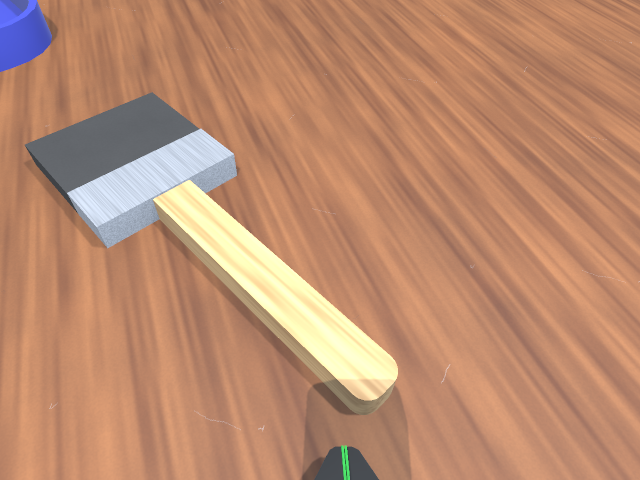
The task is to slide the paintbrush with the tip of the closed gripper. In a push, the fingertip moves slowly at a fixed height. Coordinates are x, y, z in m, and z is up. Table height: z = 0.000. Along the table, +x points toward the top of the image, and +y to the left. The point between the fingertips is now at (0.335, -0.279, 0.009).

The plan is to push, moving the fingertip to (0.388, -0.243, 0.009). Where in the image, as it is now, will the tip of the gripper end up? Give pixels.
(239, 293)

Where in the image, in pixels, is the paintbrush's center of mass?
(171, 196)

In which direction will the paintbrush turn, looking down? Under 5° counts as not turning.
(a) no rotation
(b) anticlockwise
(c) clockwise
a
